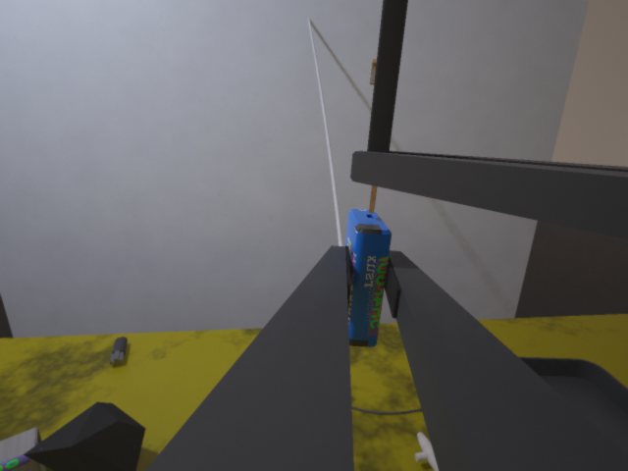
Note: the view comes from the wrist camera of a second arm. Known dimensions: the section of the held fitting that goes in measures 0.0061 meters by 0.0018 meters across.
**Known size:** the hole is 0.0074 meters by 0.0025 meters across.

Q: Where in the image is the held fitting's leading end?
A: x=371, y=211
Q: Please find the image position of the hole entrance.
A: x=369, y=216
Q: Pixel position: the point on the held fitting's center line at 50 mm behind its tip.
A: x=388, y=62
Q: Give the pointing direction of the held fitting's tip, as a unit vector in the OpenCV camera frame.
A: [-0.06, 0.95, 0.30]
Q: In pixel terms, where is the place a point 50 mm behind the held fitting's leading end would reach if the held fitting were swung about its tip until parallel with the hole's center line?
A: x=388, y=62
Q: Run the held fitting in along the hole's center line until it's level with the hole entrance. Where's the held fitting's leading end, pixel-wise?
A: x=370, y=218
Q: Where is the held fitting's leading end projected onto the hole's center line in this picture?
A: x=370, y=209
